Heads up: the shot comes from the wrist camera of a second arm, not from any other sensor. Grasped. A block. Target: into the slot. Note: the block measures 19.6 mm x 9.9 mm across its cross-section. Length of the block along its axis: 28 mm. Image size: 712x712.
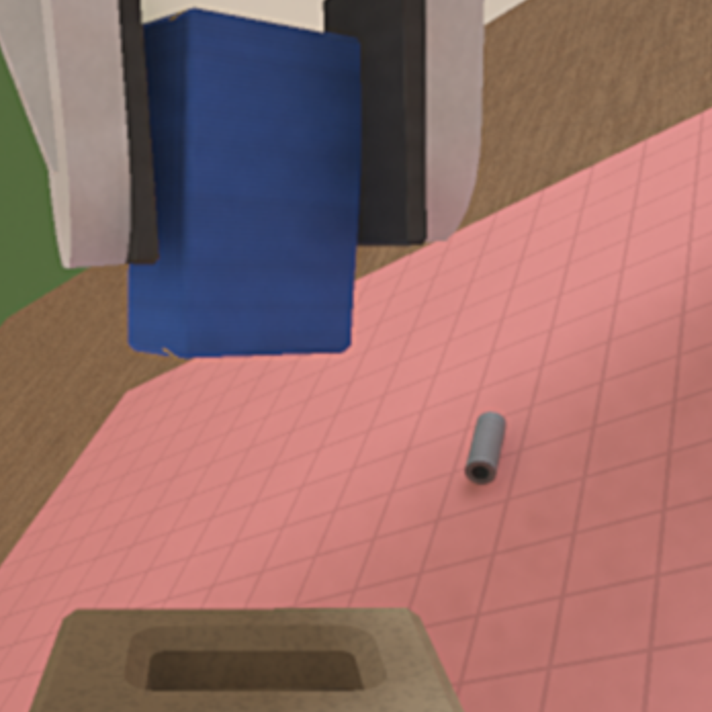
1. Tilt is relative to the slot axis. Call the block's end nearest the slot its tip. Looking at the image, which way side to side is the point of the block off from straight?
Left
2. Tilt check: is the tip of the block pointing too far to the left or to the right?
left
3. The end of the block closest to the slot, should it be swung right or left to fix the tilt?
It should be swung right.
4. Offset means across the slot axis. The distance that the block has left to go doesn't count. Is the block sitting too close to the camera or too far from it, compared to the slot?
Too far
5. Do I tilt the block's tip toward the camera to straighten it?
No.
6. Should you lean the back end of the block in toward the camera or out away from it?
toward
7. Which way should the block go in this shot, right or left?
It should go right.
